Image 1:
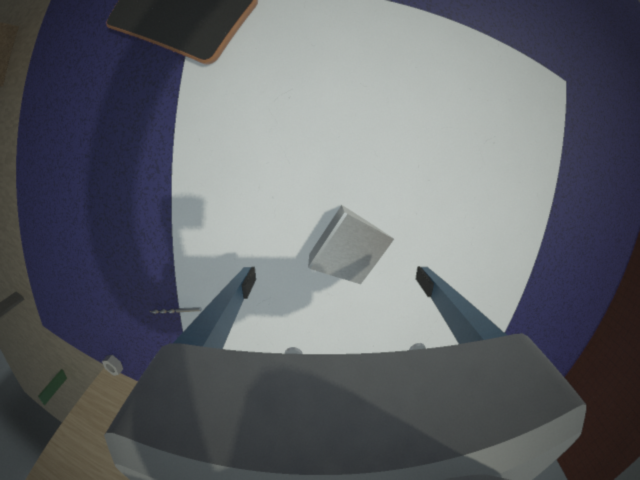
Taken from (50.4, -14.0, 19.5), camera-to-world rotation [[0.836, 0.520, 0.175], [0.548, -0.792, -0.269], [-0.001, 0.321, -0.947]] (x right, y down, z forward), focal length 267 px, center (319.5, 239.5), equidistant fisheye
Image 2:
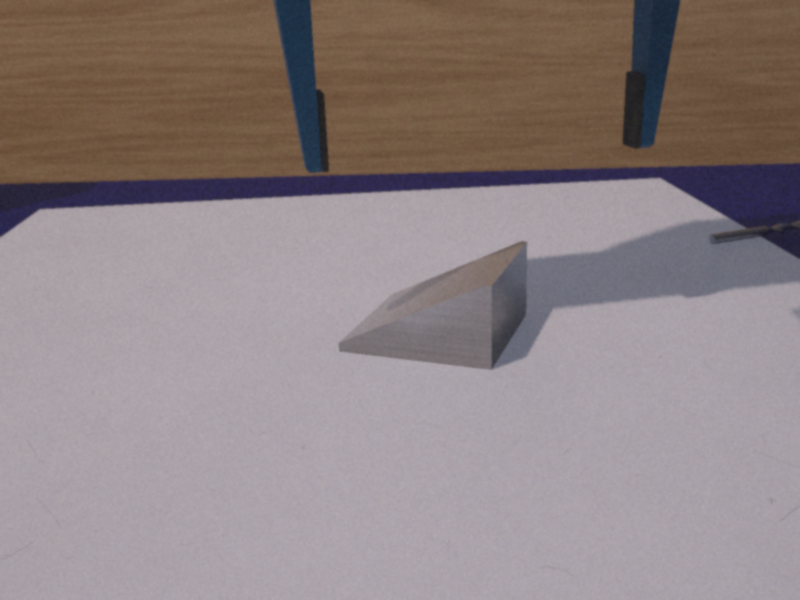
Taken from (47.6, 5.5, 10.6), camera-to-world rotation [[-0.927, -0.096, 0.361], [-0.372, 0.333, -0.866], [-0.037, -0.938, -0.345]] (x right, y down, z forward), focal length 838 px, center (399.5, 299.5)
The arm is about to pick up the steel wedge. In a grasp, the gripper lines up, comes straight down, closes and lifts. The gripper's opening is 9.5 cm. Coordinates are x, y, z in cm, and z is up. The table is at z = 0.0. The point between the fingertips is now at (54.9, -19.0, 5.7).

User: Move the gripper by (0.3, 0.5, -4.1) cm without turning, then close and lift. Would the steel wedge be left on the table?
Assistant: Yes

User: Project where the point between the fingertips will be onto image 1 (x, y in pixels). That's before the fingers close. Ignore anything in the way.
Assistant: (341, 244)

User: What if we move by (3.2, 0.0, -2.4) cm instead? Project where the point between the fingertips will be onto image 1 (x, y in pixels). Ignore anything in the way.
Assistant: (373, 281)
